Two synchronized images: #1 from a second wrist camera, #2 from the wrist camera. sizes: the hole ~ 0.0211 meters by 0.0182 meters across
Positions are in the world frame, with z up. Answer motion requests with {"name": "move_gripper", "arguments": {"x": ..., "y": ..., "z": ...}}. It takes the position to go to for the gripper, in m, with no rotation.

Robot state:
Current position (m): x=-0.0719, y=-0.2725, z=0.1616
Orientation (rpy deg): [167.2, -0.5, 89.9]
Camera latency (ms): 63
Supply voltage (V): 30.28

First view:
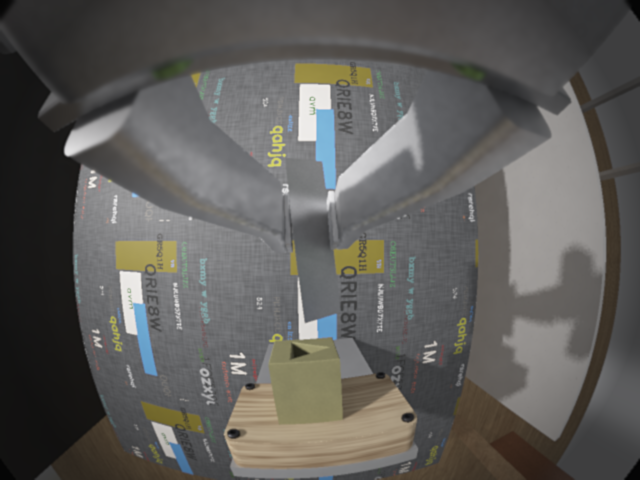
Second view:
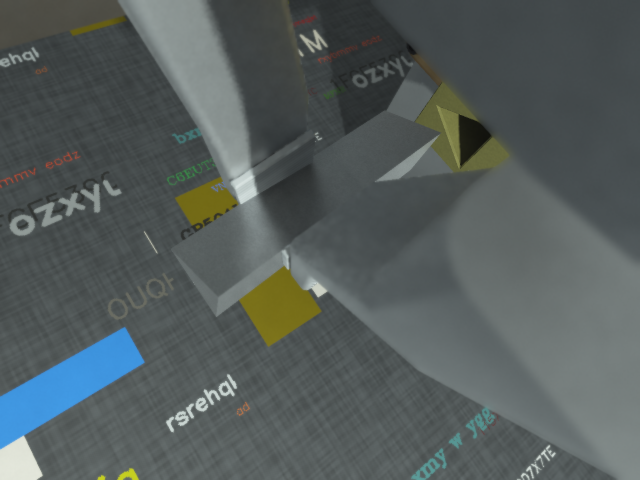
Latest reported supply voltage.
30.28 V
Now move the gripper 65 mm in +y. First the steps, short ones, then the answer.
Now at x=-0.0719, y=-0.2725, z=0.1616
Move by x=0.0000, y=0.0650, z=0.0000
x: -0.0719 + 0.0000 = -0.0719
y: -0.2725 + 0.0650 = -0.2075
z: 0.1616 + 0.0000 = 0.1616
Answer: {"name": "move_gripper", "arguments": {"x": -0.0719, "y": -0.2075, "z": 0.1616}}
